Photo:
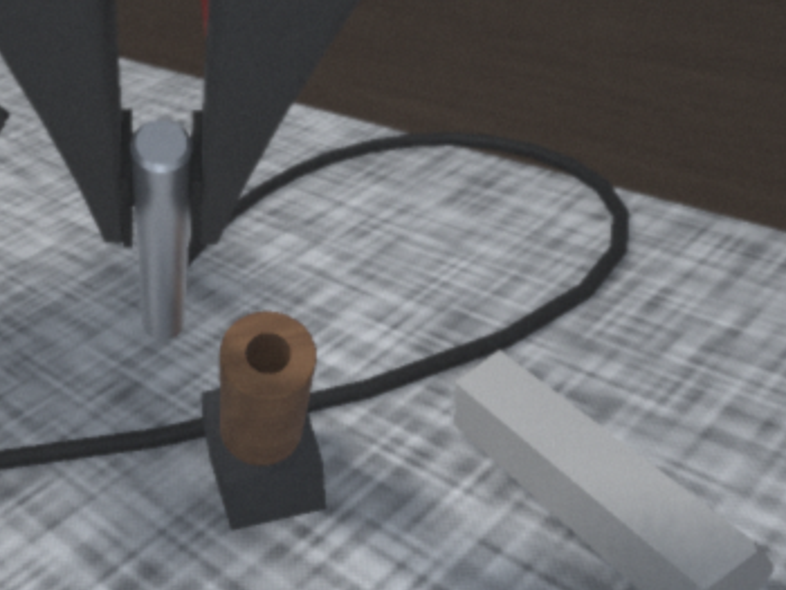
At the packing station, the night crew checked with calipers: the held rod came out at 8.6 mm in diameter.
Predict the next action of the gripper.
Swing the held rod's back end 2.8° left and 5.4° to the far side, pivoting on its tip. Shift the held rod 20.9 mm right and 5.6 mm to the near side. Then push it straight in.
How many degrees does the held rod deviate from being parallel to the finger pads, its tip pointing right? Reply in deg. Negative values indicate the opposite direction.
+0.2
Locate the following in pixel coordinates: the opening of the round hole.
[268, 353]
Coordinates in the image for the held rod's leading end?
[163, 322]
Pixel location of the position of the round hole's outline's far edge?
[267, 332]
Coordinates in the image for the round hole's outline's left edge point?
[245, 353]
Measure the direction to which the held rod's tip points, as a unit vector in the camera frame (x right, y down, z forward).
[-0.02, 0.37, 0.93]
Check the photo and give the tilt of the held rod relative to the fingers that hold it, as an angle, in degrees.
6.6°
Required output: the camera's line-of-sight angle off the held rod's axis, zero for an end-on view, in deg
21.9°
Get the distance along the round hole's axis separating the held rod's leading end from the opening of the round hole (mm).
3.2 mm
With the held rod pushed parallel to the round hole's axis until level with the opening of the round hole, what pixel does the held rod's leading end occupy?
[164, 329]
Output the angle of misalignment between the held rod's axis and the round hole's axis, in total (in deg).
6.1°
